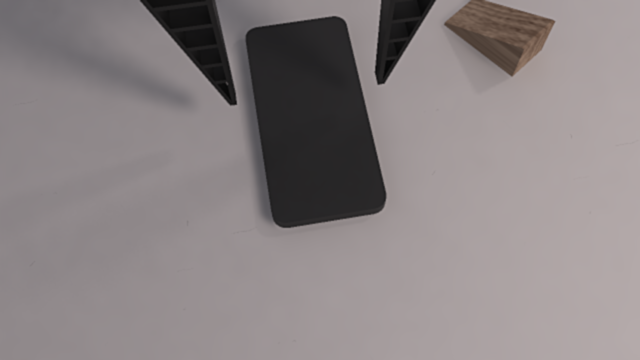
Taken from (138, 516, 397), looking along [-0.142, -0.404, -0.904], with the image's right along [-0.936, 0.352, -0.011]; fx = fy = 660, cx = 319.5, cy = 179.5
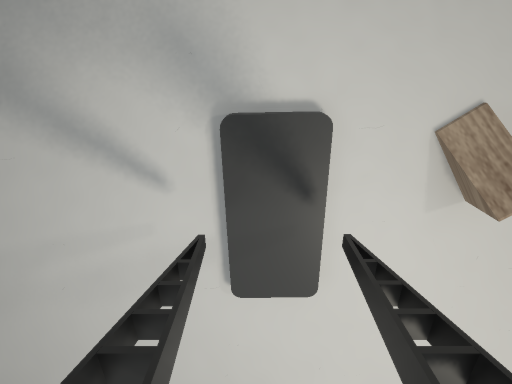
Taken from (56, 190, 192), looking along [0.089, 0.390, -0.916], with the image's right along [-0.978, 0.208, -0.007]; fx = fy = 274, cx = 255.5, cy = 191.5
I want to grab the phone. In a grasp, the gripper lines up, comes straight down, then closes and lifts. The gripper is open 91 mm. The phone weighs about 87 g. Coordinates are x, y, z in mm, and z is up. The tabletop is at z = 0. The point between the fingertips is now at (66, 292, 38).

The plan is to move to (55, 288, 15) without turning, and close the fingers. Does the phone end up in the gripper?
No.

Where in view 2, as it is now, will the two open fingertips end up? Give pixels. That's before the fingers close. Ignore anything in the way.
(224, 216) and (348, 215)

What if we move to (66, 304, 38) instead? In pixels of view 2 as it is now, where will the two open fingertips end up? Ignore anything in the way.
(210, 255) and (344, 254)

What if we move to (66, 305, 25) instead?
(213, 244) and (338, 244)
